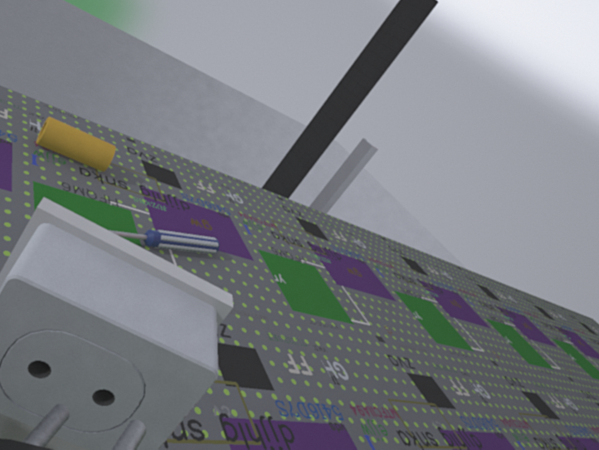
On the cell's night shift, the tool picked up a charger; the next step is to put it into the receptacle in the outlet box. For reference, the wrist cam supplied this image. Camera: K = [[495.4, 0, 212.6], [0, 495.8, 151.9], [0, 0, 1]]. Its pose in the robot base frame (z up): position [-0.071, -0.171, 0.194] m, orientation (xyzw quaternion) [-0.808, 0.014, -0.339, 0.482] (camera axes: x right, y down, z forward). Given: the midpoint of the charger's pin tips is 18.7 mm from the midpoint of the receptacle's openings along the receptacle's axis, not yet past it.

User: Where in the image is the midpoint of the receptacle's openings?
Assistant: (72, 383)

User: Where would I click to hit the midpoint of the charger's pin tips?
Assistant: (99, 418)

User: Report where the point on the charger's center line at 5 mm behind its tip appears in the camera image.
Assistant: (88, 434)

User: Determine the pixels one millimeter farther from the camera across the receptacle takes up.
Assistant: 2.8

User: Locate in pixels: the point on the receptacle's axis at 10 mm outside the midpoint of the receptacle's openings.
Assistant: (61, 416)

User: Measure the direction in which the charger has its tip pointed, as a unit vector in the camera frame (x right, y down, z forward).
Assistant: [0.28, -0.15, 0.95]

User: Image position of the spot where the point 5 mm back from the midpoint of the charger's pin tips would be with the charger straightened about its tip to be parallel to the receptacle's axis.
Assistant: (94, 438)

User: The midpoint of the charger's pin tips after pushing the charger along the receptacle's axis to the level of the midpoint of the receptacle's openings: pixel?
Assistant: (113, 356)

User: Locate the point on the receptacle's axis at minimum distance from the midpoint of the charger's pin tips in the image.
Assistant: (51, 448)

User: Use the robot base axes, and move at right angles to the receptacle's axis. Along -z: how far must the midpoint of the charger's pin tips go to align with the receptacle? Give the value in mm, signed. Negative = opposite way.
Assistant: 14

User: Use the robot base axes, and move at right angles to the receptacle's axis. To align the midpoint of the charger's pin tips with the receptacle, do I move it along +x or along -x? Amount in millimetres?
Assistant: 5 mm -x

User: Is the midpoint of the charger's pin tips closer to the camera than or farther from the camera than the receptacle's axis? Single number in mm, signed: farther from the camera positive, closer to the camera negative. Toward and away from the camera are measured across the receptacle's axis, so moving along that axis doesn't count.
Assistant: -12

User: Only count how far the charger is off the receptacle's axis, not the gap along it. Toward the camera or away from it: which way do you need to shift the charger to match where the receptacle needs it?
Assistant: Away

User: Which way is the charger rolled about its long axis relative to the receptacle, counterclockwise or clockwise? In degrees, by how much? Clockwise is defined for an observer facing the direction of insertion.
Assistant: 34 degrees counterclockwise

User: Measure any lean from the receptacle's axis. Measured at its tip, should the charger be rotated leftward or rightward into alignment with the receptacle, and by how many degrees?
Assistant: Leftward, 20°

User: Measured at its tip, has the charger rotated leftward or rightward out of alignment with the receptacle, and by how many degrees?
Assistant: Rightward, 20°

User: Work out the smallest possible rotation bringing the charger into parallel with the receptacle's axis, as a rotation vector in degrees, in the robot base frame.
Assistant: [1, -1, 21]

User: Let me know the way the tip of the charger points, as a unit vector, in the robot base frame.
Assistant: [0.70, 0.72, -0.02]

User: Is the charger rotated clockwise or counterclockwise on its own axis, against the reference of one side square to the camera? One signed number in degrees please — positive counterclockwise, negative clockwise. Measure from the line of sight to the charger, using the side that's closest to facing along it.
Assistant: 34

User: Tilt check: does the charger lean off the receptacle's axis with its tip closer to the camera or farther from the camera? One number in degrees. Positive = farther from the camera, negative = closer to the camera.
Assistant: 7

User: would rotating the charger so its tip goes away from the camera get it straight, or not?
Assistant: no

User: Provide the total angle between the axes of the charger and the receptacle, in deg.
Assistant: 21
